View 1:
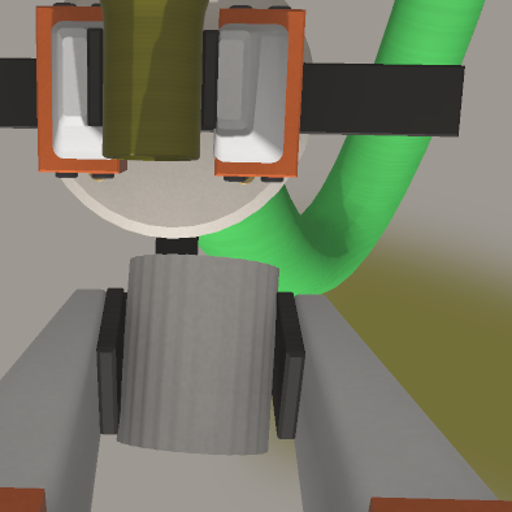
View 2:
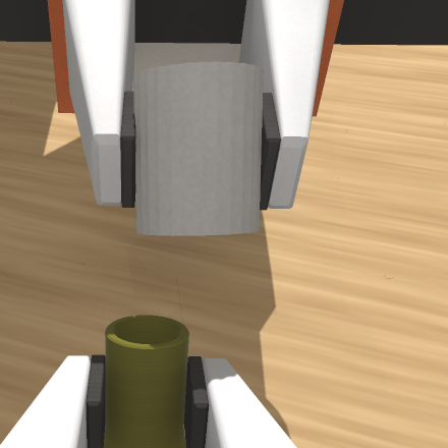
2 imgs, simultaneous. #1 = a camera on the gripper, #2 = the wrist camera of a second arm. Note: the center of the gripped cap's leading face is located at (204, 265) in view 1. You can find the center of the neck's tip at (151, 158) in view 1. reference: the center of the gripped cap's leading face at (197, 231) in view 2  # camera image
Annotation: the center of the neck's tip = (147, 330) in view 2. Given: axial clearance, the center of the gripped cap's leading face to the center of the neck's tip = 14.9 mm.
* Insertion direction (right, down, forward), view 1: [0.02, -0.99, -0.13]
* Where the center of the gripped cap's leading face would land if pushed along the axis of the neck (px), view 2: (192, 312)
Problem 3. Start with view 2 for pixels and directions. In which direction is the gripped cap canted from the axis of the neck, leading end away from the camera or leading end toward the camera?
Toward
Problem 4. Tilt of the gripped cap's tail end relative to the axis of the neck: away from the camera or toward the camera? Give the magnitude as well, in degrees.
11° away
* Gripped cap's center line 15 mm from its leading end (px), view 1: (197, 373)
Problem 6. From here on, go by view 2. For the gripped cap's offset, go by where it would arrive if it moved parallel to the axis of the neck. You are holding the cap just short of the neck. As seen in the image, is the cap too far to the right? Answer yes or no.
Yes
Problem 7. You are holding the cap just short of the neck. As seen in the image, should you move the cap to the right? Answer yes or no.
No
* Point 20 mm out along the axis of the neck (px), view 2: (150, 212)
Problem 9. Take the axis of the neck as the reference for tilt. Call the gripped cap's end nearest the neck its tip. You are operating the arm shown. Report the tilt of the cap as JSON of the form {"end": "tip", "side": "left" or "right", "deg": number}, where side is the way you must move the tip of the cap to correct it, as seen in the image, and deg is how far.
{"end": "tip", "side": "left", "deg": 3}
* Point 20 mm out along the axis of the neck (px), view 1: (148, 293)
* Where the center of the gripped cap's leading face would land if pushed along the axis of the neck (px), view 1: (207, 156)
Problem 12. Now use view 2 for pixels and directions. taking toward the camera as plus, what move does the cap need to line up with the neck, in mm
+9.0 mm
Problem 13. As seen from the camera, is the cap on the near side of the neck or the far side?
far
